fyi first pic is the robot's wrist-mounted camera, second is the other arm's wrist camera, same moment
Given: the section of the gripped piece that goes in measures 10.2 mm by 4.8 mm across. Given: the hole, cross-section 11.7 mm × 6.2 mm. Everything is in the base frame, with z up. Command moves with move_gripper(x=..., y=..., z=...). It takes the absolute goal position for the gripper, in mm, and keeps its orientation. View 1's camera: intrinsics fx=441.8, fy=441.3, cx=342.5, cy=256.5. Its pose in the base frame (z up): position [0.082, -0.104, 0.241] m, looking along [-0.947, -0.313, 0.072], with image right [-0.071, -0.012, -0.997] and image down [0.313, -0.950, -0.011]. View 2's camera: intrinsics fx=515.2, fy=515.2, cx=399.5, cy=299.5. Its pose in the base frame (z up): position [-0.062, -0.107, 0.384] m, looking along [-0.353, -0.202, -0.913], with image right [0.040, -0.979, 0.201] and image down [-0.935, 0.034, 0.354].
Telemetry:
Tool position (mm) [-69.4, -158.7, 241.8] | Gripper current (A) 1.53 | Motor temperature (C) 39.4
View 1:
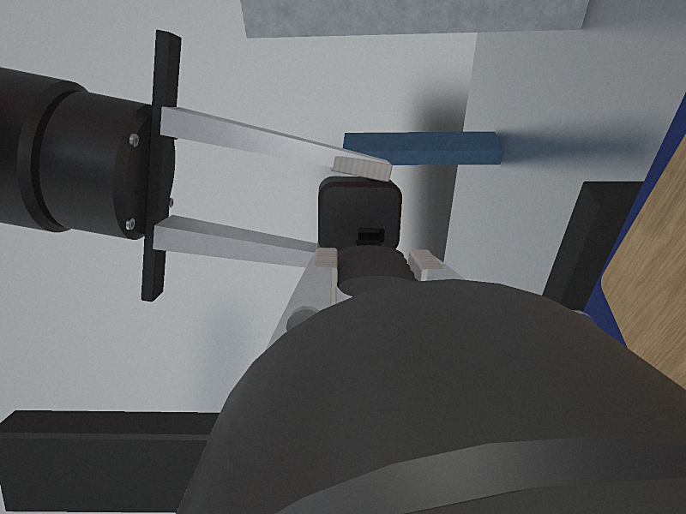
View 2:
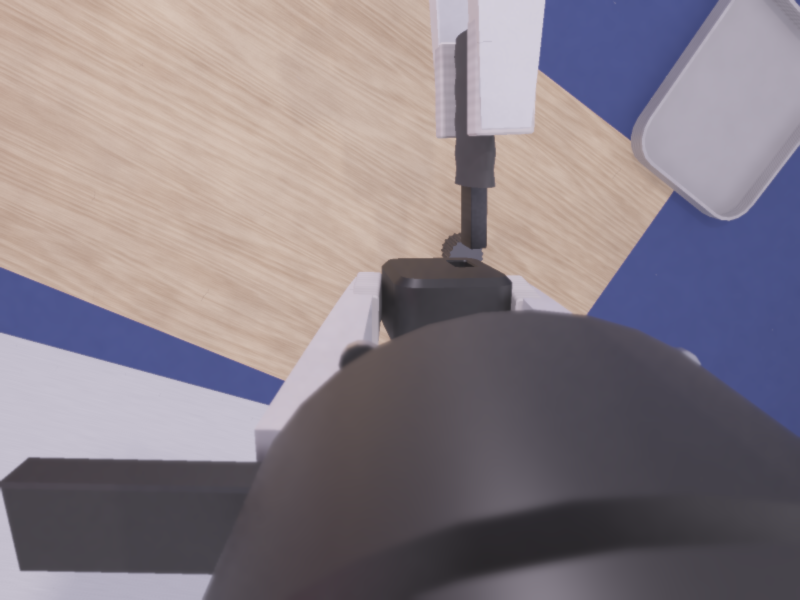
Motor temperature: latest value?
39.4 C

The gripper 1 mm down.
move_gripper(x=-69.4, y=-158.7, z=240.8)

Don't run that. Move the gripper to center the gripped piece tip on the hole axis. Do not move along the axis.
move_gripper(x=-69.7, y=-156.2, z=239.2)
